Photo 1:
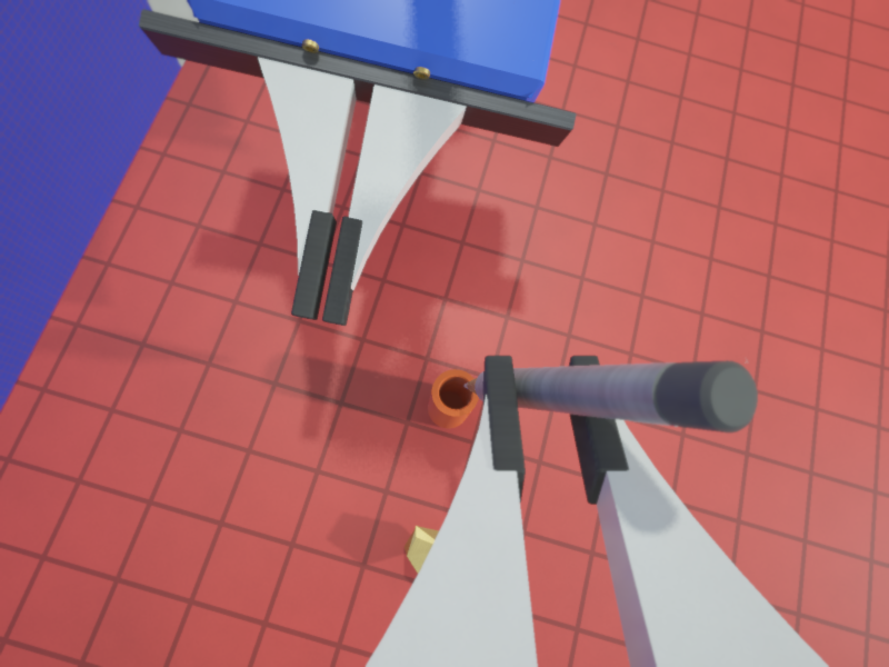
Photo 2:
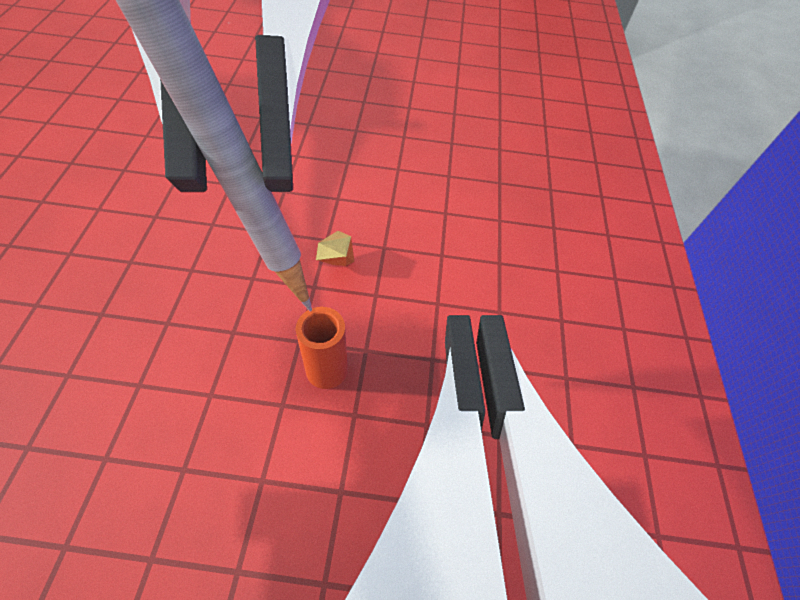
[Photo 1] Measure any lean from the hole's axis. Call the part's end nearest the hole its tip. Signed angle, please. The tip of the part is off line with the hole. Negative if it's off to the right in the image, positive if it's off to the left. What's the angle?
14°
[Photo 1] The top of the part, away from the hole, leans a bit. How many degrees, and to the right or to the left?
14° to the right
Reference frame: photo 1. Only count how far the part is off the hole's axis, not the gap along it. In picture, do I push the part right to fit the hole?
No
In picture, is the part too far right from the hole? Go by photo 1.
Yes
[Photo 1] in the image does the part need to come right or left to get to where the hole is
left
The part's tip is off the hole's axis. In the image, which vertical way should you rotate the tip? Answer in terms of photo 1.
Down
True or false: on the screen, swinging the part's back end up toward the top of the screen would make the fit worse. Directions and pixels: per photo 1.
False
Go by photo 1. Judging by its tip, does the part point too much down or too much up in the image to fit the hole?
up
